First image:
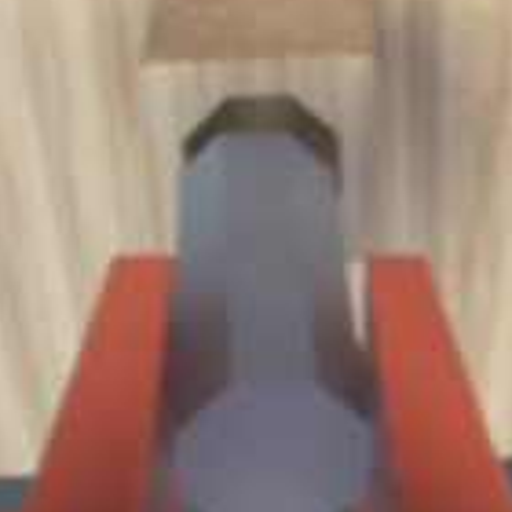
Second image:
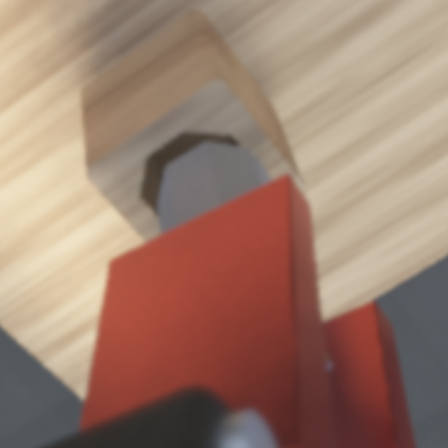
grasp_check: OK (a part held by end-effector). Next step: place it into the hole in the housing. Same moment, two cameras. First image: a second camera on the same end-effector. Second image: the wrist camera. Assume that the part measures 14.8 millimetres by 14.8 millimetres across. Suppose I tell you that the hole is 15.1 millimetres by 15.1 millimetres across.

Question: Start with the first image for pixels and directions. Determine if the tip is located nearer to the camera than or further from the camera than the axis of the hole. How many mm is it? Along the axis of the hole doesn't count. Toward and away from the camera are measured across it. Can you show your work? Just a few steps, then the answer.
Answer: The first image: tip at [254, 202], hole at [262, 167]
The second image: tip at [215, 194], hole at [198, 183]
Let g be the gap along the axis, d the offset away from the first image's camera, and s the offset to the right in the first image
s ≈ -0.7 mm
In the first image it looks 3.3 mm out along the axis: 0.48 g + 0.88 d = 3.3
In the second image it looks 1.9 mm out along the axis: 0.52 g - 0.29 d - 0.8 s = 1.9
Solving: g = 3.6 mm, d = 1.8 mm
So: Further, 1.8 mm

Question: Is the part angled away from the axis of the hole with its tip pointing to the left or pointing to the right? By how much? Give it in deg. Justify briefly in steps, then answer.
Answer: Tip at [254, 202]
30 mm back along its center line: [268, 388]
If it were straight, that would be at [251, 389]
The difference has a component of 16.8 px to the right
At about 12.35 px/mm, that's 16.8 / 12.35 = 1.4 mm
Its back end leans asin(1.4 / 30) = 3° that way, so its tip points to the left
So: Left, 3 degrees

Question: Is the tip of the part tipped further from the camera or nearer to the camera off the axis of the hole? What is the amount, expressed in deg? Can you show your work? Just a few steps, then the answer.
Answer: Tip at [254, 202]
30 mm back along its center line: [268, 388]
If it were straight, that would be at [251, 389]
The difference has a component of 1.0 px nearer to the camera
At about 9.85 px/mm, that's 1.0 / 9.85 = 0.1 mm
Its back end leans asin(0.1 / 30) = 0° that way
So: 0 degrees

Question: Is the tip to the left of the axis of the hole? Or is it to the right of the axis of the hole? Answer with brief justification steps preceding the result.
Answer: Tip at [254, 202], hole at [262, 167]
Gap along the axis ≈ 3.5 mm
Pushed straight in, it lands at [254, 184]
Its miss has a component of 7.3 px to the left
Scale that way ≈ 10.21 px/mm
Offset = 7.3 / 10.21 = 0.7 mm
So: Left
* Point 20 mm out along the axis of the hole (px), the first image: [261, 279]
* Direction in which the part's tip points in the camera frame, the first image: [-0.05, -0.62, 0.78]
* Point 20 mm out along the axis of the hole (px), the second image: [217, 268]
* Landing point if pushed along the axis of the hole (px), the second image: [212, 180]
